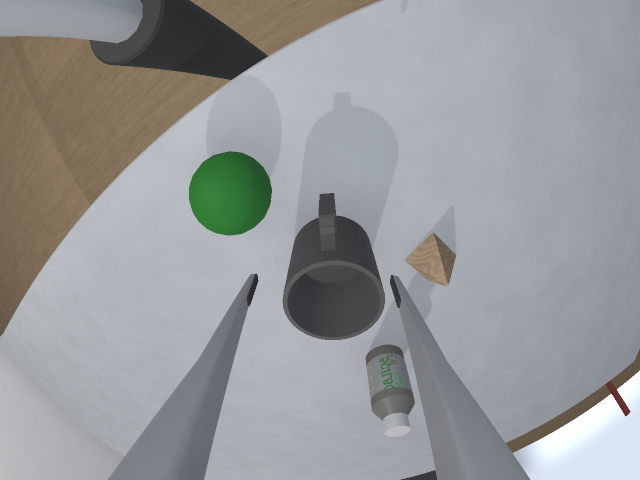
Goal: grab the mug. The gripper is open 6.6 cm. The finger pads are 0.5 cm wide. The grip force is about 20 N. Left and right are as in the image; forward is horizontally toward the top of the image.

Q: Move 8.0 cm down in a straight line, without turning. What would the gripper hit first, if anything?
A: Nothing
